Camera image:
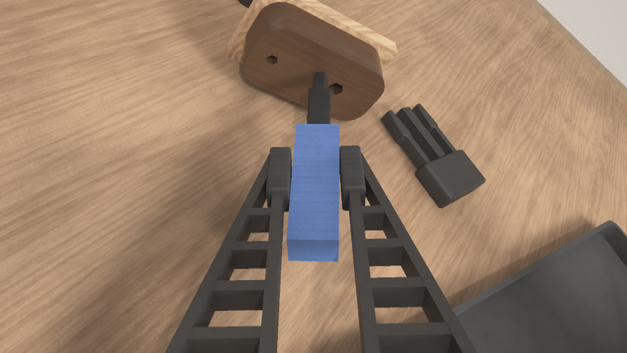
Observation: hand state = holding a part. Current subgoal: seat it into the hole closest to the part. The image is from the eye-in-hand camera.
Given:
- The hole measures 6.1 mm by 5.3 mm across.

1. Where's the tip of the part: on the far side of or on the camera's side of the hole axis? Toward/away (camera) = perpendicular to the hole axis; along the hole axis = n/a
camera's side
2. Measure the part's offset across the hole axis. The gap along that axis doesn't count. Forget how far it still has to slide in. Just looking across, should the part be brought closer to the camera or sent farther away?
farther away
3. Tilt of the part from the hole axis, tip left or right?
right
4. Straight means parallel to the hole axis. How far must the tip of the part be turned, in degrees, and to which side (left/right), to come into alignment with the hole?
4 degrees, left
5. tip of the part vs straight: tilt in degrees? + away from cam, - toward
+3°
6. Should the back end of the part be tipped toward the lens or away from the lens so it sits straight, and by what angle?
Away from the lens, 3°
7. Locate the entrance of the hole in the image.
(335, 89)
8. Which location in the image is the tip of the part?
(320, 76)
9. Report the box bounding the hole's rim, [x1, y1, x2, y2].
[328, 83, 342, 94]
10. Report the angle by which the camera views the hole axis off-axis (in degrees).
41
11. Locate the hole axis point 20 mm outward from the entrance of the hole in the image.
(339, 127)
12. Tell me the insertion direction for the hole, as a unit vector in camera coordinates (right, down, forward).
[-0.05, -0.77, 0.64]
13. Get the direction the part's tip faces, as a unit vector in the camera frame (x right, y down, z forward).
[0.04, -0.74, 0.67]
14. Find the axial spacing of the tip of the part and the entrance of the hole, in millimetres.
0.4
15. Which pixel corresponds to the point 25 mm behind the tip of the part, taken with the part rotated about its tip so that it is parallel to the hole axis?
(324, 125)
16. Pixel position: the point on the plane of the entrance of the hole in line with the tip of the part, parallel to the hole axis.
(320, 75)
